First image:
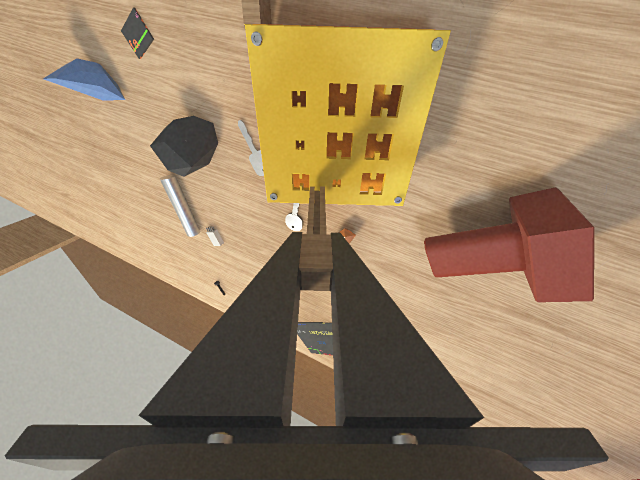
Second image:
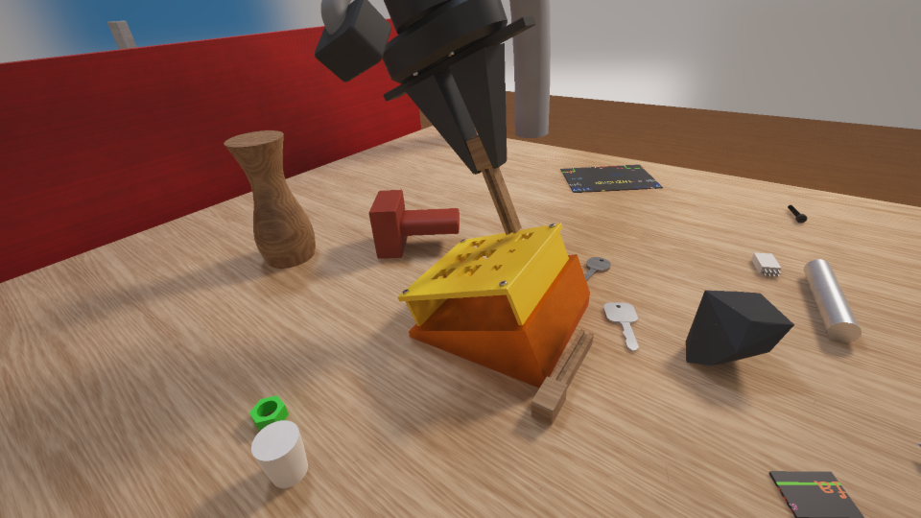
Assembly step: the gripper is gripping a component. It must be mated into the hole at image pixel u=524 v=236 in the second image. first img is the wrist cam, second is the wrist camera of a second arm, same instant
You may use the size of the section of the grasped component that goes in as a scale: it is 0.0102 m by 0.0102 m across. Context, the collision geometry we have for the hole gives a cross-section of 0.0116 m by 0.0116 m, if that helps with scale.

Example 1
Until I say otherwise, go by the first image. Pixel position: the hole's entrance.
x=301, y=182

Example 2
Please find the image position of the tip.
x=317, y=192

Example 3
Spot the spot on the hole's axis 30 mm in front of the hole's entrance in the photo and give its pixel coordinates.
x=297, y=202

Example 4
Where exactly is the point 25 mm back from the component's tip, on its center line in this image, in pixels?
x=316, y=211

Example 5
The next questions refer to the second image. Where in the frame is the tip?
x=514, y=231

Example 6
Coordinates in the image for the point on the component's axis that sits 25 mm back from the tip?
x=503, y=203

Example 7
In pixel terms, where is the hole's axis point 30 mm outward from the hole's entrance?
x=511, y=202

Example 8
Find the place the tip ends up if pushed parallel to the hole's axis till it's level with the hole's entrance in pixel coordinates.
x=515, y=235

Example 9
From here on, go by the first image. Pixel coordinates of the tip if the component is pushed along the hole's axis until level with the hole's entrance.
x=317, y=190

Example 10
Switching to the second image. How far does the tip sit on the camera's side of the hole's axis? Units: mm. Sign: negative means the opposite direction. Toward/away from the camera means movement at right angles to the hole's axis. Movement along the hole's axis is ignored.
-11.3

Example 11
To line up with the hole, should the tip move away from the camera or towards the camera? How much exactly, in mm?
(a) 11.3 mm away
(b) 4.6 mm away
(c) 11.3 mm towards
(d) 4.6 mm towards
c

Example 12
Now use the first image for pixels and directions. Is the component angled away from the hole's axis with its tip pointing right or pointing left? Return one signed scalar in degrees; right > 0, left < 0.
-1

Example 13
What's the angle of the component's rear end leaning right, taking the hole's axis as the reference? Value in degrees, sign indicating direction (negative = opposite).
1
